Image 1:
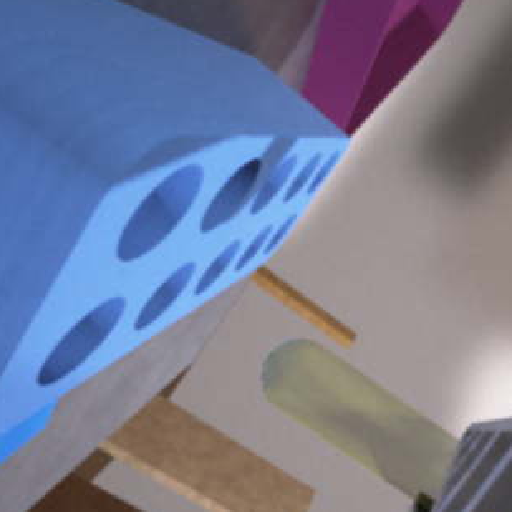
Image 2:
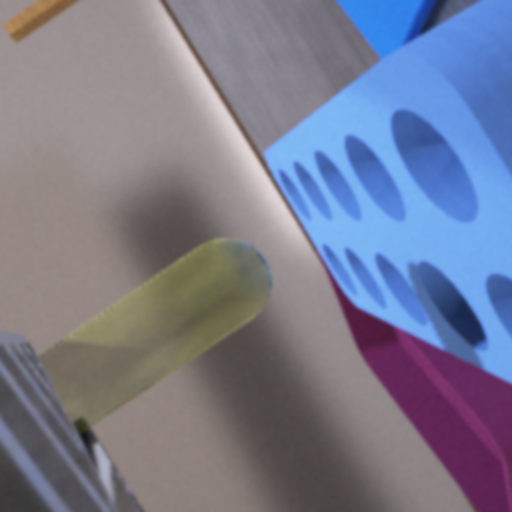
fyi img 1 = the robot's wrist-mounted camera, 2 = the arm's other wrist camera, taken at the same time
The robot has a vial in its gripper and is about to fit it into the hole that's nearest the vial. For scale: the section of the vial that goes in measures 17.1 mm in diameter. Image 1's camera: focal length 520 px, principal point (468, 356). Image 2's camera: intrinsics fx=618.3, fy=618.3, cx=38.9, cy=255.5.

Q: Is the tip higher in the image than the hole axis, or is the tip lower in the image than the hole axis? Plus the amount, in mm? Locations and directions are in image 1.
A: higher, 1.9 mm
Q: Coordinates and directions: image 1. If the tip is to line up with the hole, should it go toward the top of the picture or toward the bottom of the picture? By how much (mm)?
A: down, 1.9 mm
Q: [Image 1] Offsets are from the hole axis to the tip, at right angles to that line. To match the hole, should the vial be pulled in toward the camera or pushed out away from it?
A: Pushed out
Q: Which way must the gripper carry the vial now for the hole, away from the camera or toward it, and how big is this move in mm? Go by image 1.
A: Away from the camera, 2.8 mm.
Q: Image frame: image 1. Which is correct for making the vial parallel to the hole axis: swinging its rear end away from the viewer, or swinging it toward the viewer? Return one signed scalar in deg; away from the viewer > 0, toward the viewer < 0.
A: 10
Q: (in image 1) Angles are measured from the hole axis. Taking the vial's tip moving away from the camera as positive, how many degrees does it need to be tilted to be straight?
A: -10°
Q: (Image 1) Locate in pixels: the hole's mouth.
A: (166, 295)
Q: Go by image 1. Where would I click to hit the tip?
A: (269, 355)
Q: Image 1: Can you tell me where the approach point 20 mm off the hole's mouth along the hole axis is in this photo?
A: (246, 349)
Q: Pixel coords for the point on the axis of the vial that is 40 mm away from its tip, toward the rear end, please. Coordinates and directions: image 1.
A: (414, 454)
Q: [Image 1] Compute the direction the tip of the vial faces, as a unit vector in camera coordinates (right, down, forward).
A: [-0.81, -0.58, -0.10]
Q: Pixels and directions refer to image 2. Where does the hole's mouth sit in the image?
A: (373, 178)
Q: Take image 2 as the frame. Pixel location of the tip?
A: (261, 257)
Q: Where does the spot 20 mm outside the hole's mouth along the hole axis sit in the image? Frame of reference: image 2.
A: (275, 231)
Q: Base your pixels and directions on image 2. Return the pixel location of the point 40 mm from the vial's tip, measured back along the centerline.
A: (91, 372)
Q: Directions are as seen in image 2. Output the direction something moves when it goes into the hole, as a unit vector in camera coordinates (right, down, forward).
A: [0.84, -0.49, -0.22]
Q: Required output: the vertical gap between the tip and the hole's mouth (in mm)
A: 24.8 mm
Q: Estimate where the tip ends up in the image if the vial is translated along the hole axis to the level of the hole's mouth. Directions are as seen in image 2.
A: (384, 191)
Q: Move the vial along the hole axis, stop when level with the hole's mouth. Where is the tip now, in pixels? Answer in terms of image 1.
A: (169, 287)
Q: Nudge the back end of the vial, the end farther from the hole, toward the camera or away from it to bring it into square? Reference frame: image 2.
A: Away from it
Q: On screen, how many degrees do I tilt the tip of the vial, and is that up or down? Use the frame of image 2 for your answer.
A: 6°, down
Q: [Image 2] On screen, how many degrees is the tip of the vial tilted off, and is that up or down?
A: 6°, up
